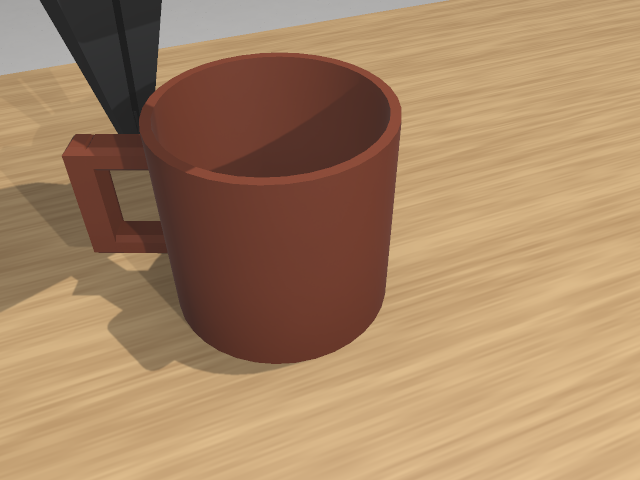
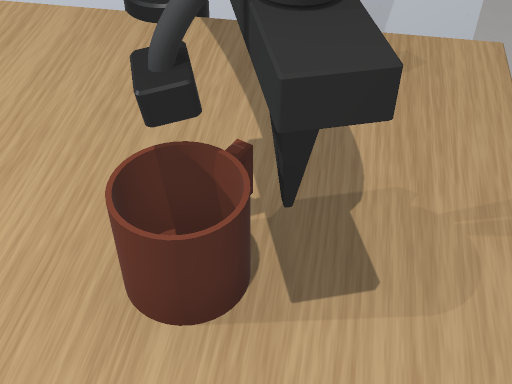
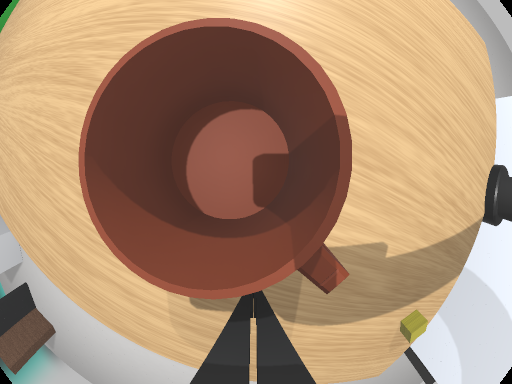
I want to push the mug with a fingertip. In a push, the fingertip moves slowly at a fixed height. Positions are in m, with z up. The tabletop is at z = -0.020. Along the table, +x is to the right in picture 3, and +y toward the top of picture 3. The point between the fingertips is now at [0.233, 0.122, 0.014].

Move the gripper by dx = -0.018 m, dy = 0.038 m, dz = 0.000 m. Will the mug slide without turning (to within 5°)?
No

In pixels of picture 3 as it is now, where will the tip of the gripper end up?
[216, 223]
